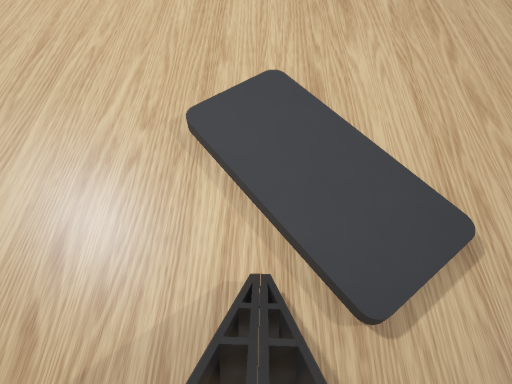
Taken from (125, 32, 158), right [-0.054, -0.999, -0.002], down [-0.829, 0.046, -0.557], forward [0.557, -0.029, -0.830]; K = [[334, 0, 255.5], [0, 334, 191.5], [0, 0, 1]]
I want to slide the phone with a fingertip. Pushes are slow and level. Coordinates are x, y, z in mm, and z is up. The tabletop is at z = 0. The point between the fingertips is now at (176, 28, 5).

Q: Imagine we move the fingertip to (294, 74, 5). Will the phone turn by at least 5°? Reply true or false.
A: false

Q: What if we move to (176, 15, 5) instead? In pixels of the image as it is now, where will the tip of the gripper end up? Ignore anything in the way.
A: (286, 282)

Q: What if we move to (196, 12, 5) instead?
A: (289, 243)
